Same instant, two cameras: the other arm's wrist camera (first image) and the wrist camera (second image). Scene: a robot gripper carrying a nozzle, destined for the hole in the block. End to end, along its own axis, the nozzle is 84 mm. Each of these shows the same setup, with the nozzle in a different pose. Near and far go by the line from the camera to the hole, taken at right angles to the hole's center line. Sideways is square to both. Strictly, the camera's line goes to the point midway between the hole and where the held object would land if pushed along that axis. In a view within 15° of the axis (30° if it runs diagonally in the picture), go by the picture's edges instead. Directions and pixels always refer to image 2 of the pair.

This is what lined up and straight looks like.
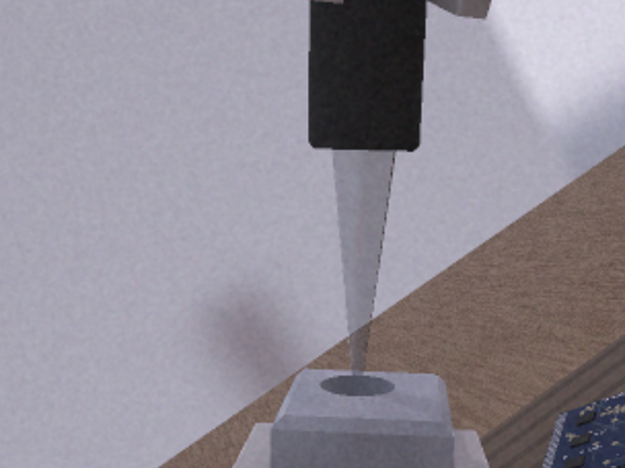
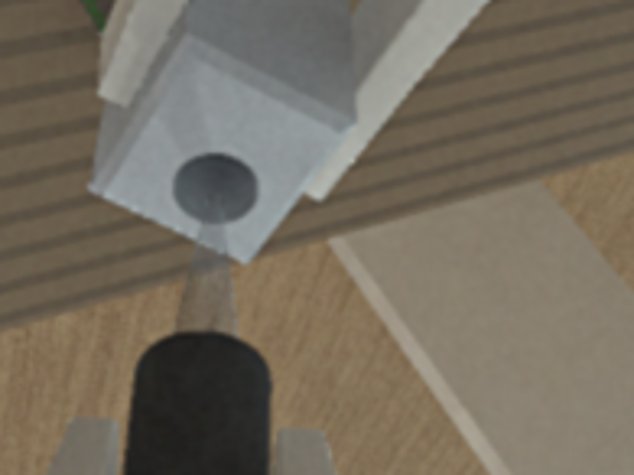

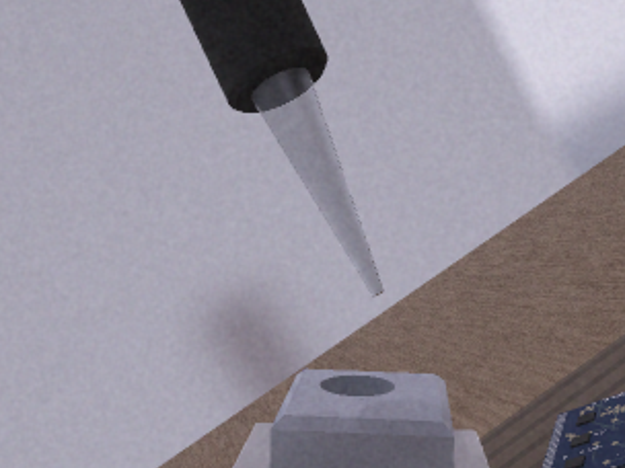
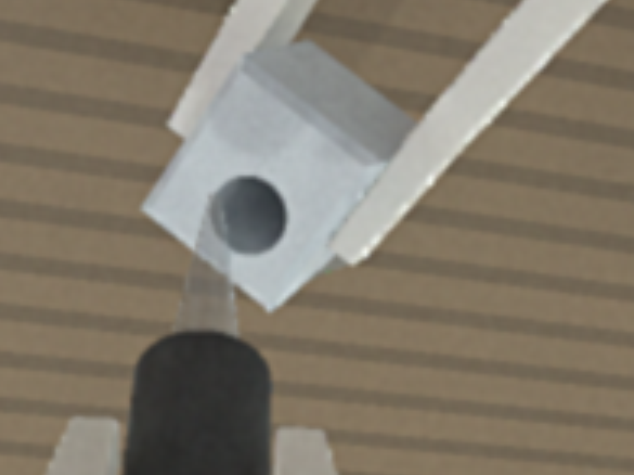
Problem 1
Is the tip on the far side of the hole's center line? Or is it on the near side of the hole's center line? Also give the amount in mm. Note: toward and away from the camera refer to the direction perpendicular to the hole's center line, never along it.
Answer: 3.1 mm to the near side

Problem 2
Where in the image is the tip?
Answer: (214, 198)

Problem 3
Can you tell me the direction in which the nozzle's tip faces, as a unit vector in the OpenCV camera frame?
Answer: [0.07, -0.72, 0.69]

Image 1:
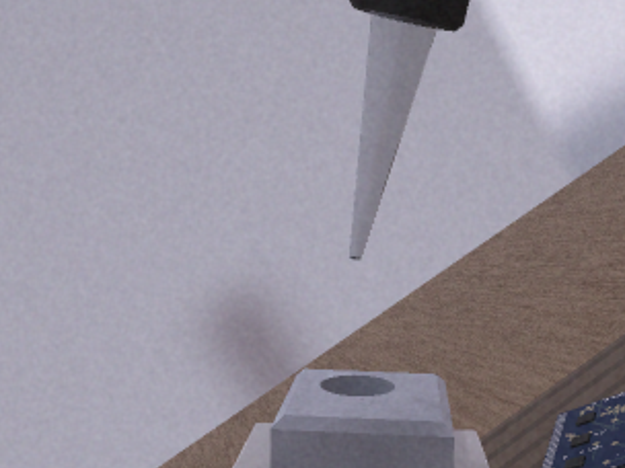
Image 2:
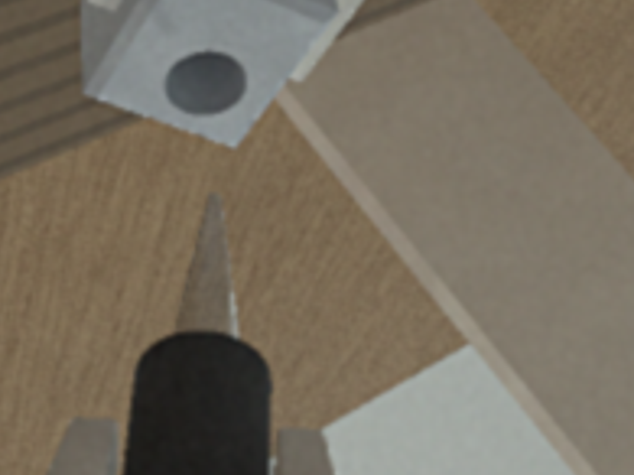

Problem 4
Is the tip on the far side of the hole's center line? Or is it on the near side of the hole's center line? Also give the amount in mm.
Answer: 2.8 mm to the far side

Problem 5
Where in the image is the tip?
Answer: (215, 198)

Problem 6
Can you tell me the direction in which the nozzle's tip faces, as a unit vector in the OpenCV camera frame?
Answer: [0.07, -0.72, 0.69]

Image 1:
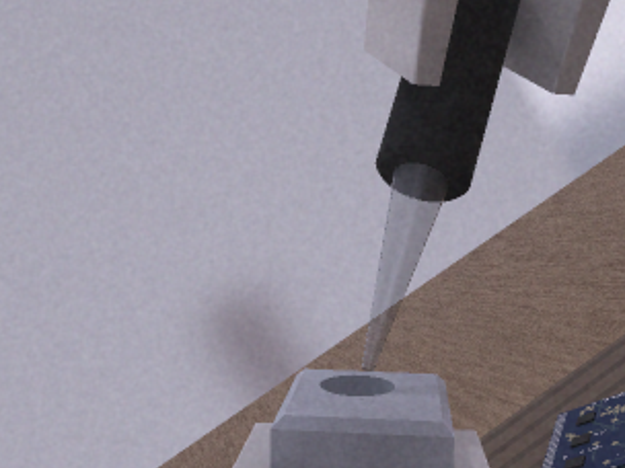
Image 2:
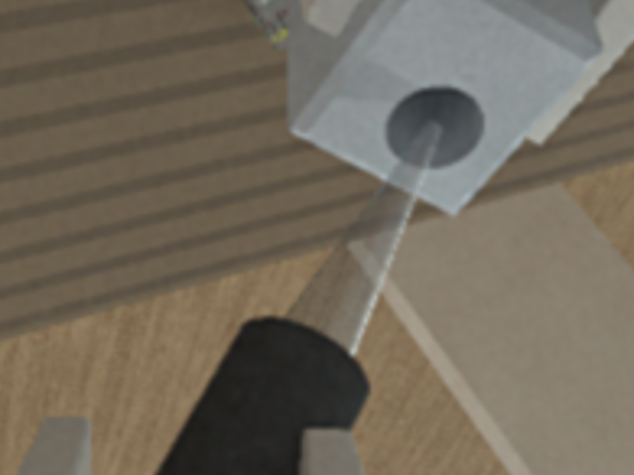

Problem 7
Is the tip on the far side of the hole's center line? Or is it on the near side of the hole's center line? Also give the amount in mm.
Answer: 2.7 mm to the near side

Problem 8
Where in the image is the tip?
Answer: (434, 127)

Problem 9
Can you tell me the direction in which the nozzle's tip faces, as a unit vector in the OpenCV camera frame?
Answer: [0.48, -0.82, 0.32]

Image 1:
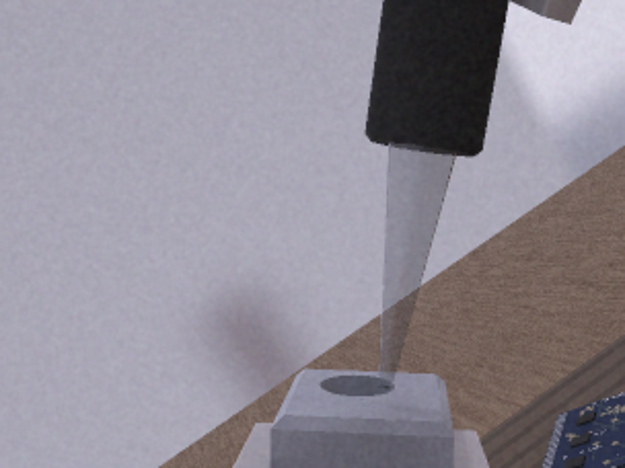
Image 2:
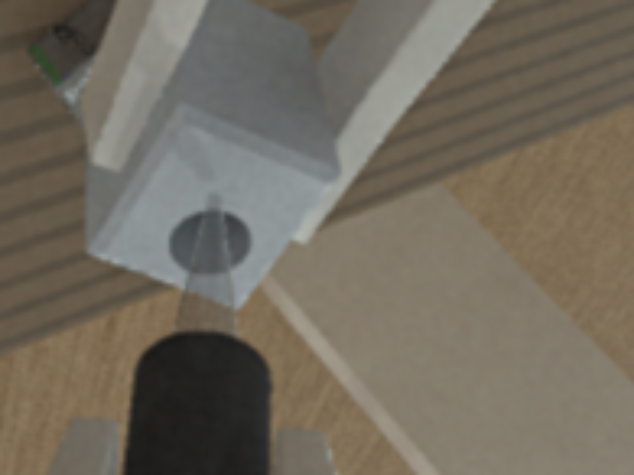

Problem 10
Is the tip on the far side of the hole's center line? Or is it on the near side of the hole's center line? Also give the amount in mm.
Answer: 11.5 mm to the near side

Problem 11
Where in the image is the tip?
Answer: (214, 198)

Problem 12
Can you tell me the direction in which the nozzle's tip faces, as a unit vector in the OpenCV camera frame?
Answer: [0.07, -0.72, 0.69]
